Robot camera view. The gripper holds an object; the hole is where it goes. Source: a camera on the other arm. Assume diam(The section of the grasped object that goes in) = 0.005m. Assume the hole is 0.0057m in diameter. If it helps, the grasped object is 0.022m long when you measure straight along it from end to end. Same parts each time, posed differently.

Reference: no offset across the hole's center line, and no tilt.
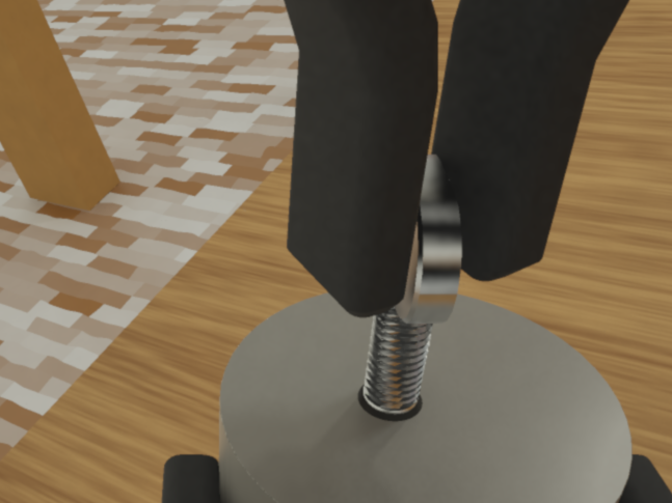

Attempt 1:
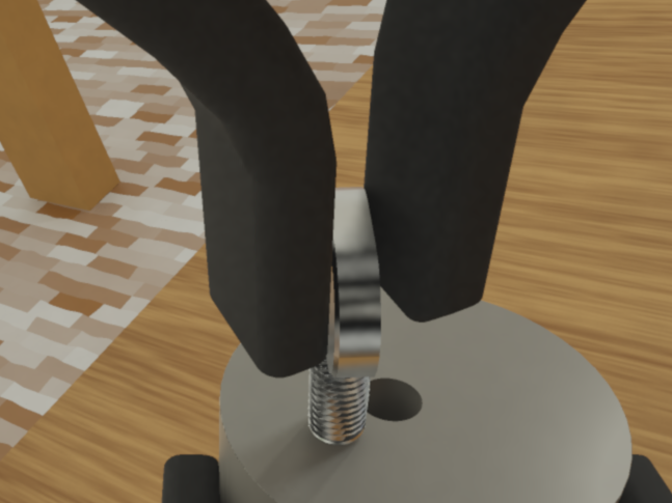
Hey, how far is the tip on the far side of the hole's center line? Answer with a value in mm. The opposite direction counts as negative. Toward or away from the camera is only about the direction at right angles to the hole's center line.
-4.8
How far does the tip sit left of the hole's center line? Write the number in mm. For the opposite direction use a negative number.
+4.2
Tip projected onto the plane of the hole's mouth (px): (336, 428)
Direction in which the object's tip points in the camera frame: [0.06, 0.70, 0.71]

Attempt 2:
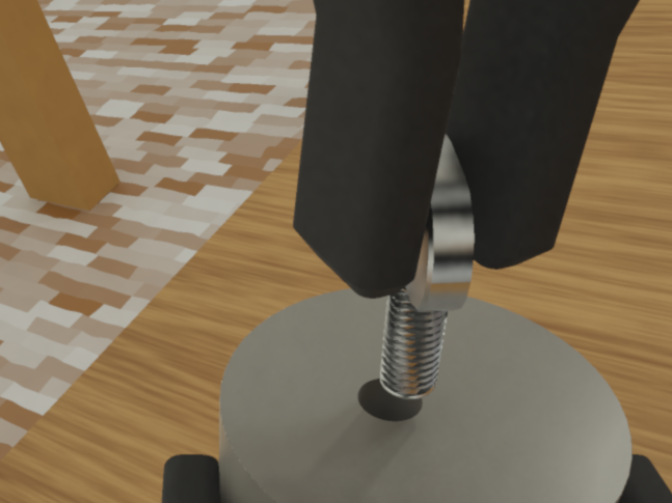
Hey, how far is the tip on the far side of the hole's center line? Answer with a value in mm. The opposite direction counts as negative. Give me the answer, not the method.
0.0
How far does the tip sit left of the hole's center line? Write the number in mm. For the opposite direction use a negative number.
-1.2
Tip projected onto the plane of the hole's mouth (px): (403, 402)
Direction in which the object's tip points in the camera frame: [0.05, 0.76, 0.65]

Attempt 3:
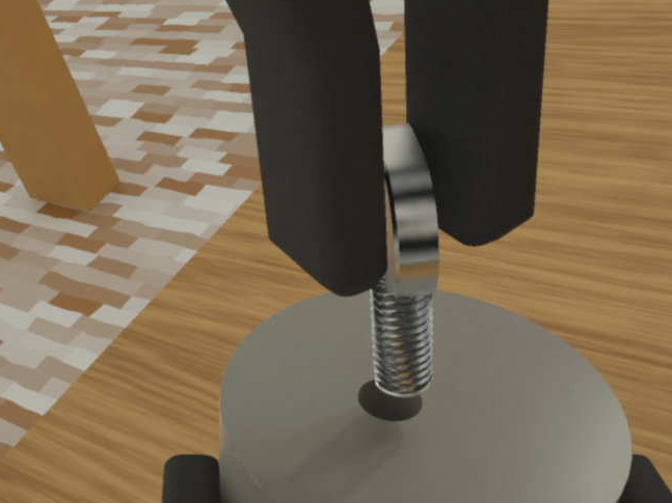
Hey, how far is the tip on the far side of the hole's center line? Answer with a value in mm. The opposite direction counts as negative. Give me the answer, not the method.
-1.0
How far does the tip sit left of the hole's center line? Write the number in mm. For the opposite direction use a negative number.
-0.9
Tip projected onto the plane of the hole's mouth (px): (398, 408)
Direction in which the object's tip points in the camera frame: [0.14, 0.81, 0.57]

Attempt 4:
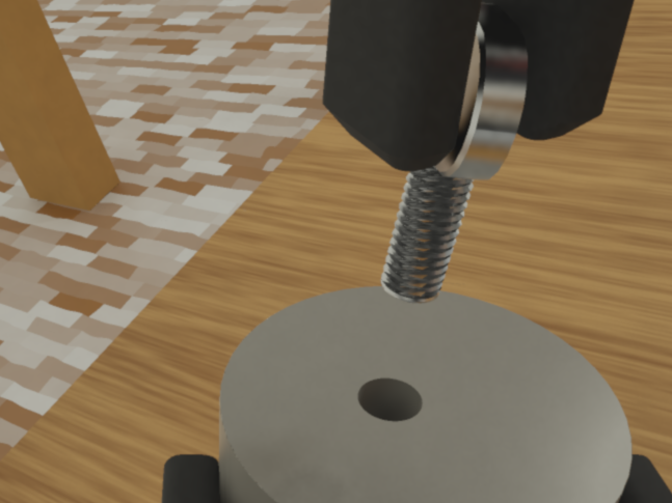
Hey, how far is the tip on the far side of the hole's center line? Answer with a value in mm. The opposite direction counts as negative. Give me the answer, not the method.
+0.2
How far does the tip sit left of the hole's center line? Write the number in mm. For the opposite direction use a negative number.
-0.1
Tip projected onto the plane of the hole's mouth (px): (391, 397)
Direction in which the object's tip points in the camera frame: [-0.11, 0.82, 0.56]
